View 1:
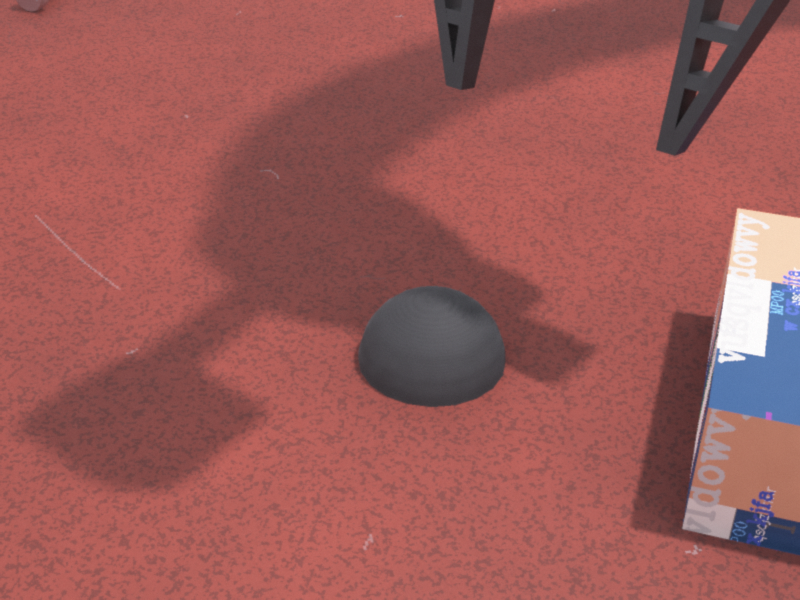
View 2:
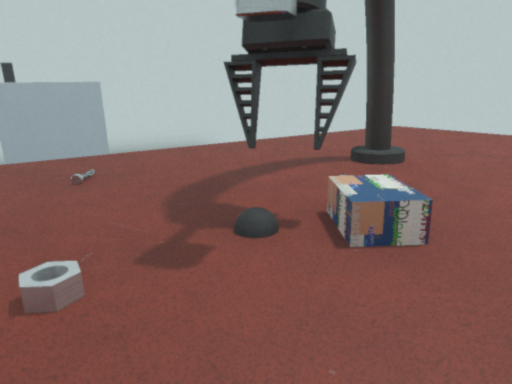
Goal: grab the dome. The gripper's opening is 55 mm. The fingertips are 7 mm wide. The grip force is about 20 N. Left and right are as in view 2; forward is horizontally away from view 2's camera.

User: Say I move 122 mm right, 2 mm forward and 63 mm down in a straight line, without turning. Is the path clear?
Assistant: No
